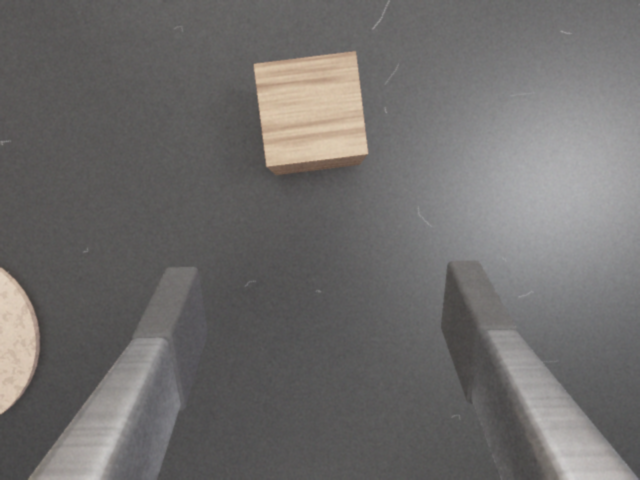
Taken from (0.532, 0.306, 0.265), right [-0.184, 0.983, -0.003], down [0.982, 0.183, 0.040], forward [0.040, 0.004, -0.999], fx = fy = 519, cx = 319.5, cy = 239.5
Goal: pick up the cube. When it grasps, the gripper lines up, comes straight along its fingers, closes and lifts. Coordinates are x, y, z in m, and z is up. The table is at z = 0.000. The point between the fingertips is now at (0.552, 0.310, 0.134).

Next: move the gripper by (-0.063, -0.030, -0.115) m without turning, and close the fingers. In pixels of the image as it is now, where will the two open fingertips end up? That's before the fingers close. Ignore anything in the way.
(220, 120) and (349, 117)

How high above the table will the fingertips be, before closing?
0.019 m

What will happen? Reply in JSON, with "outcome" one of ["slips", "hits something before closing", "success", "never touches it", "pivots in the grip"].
{"outcome": "hits something before closing"}

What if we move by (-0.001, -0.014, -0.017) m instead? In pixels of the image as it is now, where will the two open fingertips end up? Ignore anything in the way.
(168, 279) and (381, 274)

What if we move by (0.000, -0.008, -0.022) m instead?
(194, 285) and (400, 280)

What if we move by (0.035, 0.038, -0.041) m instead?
(325, 404) and (507, 399)

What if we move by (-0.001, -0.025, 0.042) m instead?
(8, 306) and (360, 297)
